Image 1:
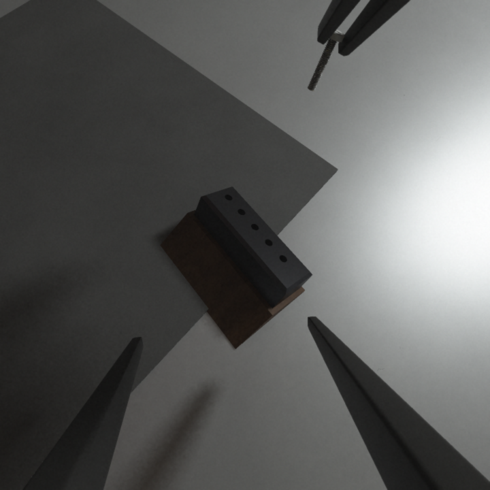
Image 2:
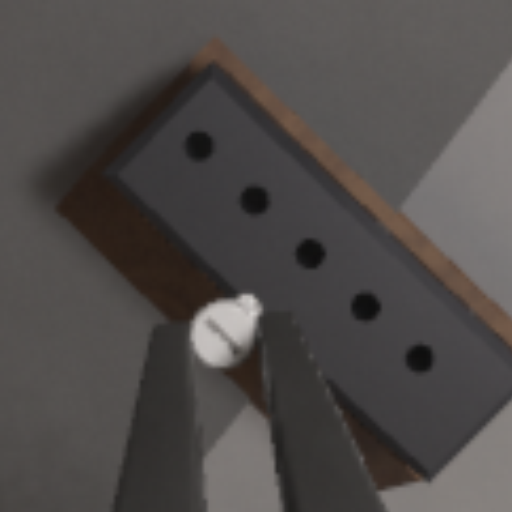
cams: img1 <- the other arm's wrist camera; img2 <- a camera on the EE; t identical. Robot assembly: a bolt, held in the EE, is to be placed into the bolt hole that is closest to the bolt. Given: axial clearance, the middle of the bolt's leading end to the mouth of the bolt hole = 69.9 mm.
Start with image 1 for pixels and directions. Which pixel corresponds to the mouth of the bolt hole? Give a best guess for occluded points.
(241,212)
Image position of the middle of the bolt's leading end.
(310,89)
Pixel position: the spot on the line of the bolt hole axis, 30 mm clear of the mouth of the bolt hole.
(264,167)
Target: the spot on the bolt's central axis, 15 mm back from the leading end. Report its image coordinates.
(331,44)
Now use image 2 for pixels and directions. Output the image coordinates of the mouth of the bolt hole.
(254,200)
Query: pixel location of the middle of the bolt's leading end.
(245,308)
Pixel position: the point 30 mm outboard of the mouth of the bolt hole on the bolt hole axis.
(249,225)
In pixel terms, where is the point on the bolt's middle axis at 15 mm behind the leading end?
(227,330)
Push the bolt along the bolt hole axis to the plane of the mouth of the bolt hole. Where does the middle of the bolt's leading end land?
(258,223)
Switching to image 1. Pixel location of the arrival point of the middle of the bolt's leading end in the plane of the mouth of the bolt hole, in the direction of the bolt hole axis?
(241,216)
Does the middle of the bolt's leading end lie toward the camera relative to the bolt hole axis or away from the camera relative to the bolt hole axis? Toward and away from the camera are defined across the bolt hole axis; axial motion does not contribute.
toward
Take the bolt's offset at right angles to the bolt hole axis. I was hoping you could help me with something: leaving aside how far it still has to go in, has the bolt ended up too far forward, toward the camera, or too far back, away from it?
forward
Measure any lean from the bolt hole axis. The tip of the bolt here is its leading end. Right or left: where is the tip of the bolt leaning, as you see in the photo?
right
